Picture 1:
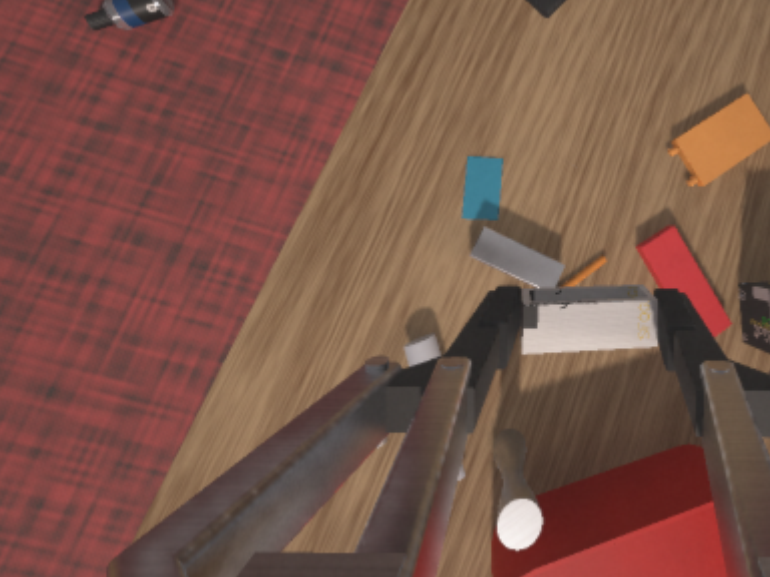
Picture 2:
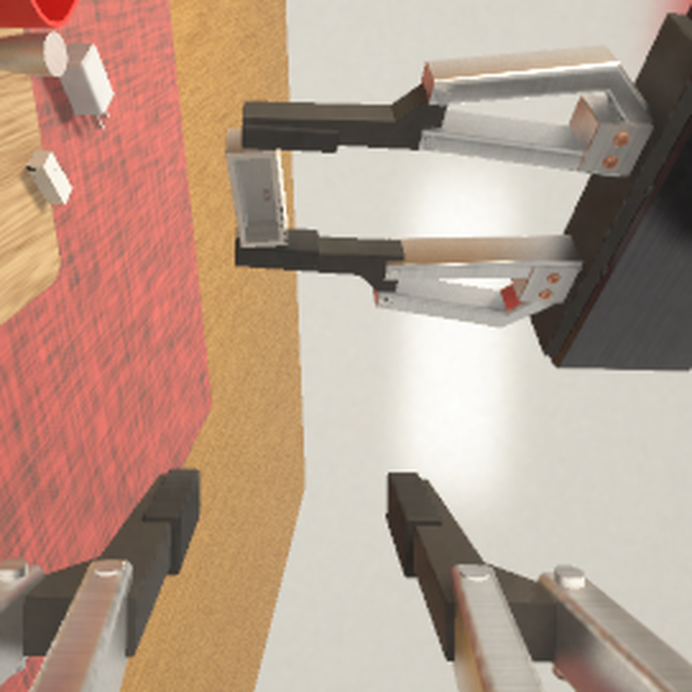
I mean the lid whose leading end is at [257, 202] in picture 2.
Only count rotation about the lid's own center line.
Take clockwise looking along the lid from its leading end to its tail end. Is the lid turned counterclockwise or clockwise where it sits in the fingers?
Counterclockwise

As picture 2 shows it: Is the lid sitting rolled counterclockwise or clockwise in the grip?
Counterclockwise

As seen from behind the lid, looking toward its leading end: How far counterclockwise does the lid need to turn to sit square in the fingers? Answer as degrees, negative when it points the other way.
+10
